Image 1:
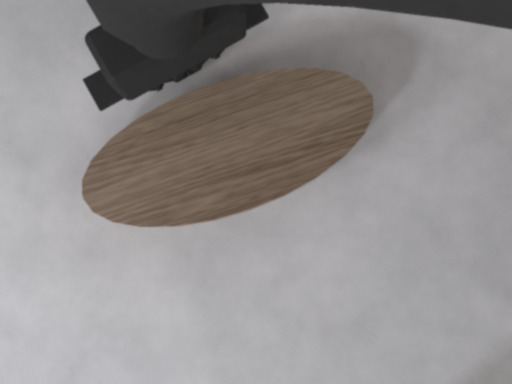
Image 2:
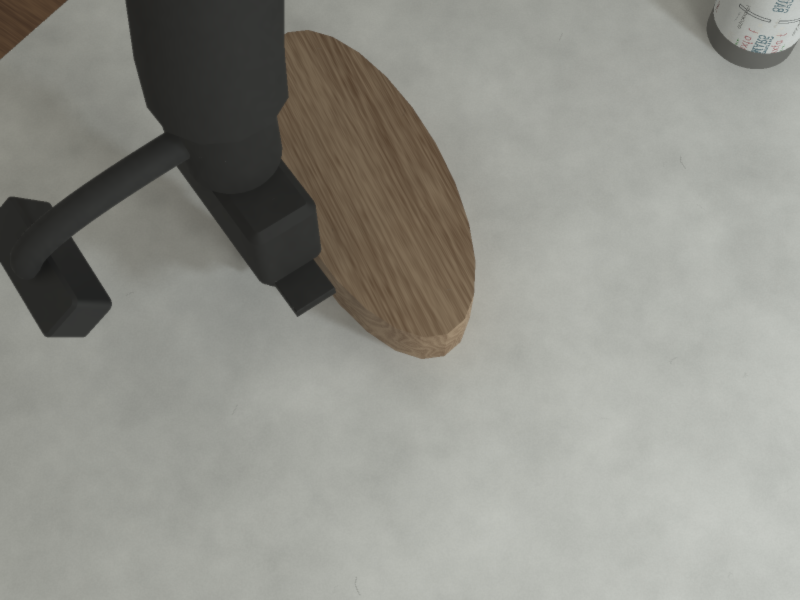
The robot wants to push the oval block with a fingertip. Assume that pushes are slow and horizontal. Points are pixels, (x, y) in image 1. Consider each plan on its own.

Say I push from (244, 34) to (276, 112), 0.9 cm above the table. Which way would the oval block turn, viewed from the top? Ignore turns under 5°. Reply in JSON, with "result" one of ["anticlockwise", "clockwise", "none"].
{"result": "clockwise"}

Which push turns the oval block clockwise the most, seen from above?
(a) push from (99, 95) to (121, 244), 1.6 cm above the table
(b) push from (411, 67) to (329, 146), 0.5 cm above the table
(b)

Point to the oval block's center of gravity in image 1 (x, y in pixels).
(229, 149)

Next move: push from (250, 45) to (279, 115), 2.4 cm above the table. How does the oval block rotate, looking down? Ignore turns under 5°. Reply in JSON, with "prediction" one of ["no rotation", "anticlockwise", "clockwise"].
{"prediction": "clockwise"}

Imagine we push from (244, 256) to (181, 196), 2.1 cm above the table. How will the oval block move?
It slides, and turns clockwise by about 20° (seen from above).
